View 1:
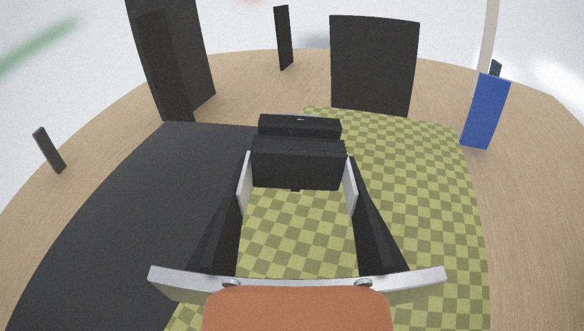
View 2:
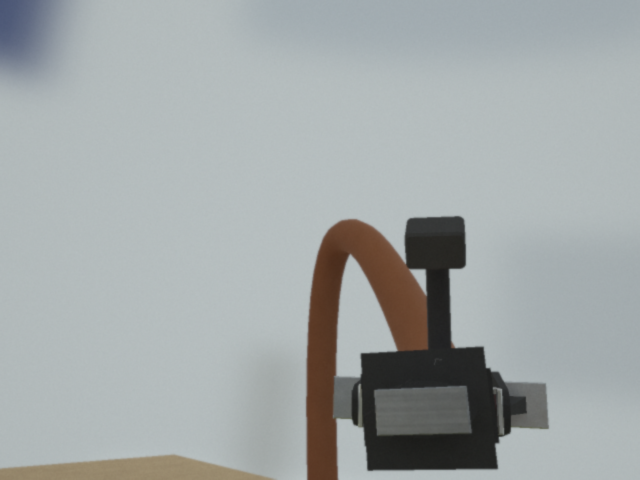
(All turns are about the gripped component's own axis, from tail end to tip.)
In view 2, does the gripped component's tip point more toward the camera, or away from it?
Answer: Toward
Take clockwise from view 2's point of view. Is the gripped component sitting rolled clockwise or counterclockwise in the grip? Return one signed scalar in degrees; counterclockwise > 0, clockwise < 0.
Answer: 4
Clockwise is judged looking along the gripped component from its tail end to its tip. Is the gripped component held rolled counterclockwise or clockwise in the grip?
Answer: Clockwise
